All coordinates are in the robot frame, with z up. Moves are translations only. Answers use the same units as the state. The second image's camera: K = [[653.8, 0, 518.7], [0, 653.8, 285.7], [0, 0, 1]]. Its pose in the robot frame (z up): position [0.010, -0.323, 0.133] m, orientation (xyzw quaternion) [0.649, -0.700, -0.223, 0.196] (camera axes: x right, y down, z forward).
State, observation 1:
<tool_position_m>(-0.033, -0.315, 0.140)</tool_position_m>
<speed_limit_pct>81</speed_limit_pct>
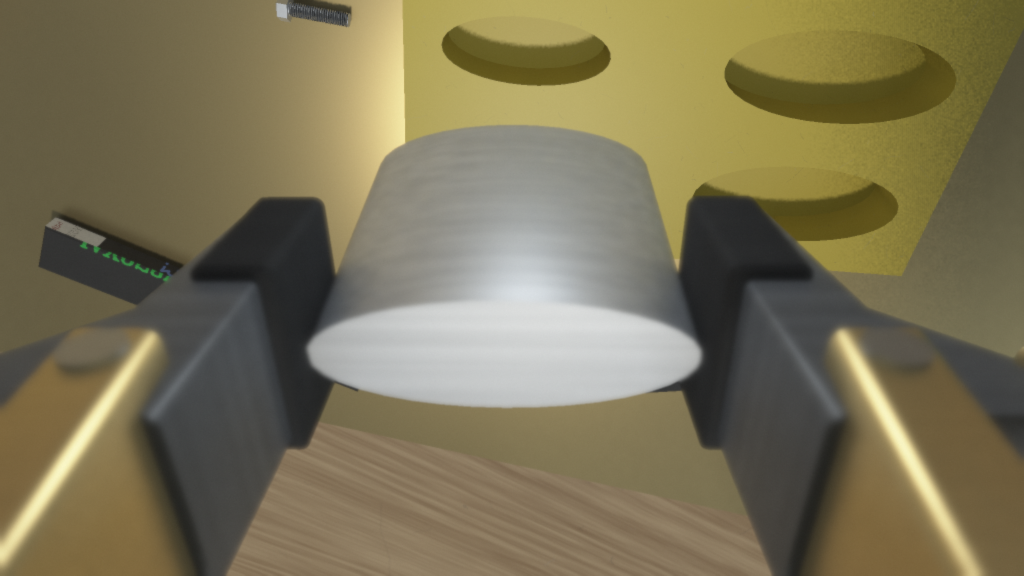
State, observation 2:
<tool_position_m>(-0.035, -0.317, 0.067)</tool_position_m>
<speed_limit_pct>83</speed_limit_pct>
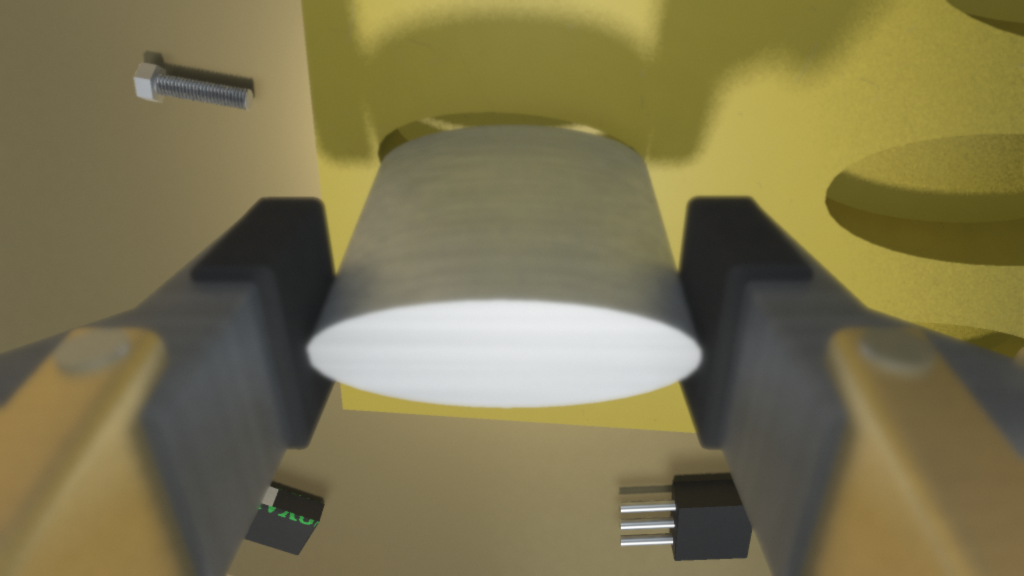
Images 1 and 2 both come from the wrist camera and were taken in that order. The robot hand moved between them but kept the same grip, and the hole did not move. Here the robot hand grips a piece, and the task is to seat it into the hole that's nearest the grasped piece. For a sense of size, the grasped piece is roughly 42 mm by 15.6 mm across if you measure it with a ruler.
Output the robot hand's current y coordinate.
-0.317
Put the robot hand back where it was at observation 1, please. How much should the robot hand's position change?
(0.002, 0.002, 0.073)
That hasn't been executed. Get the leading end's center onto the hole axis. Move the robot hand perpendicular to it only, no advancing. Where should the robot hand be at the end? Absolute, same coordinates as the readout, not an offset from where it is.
(-0.035, -0.317, 0.067)
